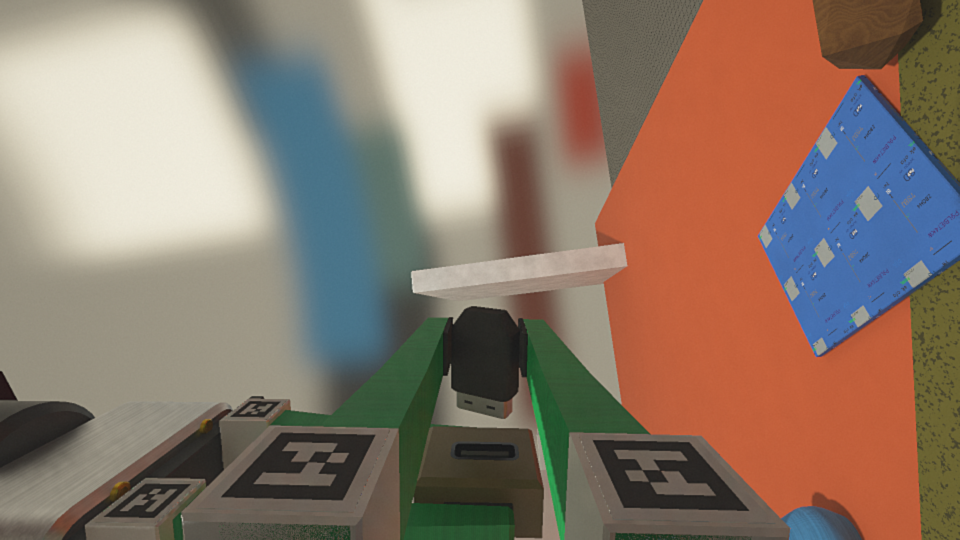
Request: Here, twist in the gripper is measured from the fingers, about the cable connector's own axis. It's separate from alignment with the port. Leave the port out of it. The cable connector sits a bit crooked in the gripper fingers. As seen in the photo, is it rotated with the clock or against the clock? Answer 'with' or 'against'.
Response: with
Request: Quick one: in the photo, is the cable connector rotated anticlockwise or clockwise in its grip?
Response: It's rotated clockwise in its grip.
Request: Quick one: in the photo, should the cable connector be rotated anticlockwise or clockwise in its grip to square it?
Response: It should be rotated anticlockwise in its grip.
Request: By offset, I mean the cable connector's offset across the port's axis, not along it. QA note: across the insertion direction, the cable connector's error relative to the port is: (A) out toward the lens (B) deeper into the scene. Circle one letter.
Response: B
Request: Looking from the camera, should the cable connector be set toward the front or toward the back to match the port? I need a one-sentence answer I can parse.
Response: It should be set toward the front.
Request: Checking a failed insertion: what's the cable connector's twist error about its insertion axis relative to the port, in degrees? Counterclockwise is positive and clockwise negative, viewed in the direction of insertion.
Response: -25.4°
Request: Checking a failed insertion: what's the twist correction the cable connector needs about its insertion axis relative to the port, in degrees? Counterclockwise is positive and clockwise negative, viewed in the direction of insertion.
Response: 25.4°
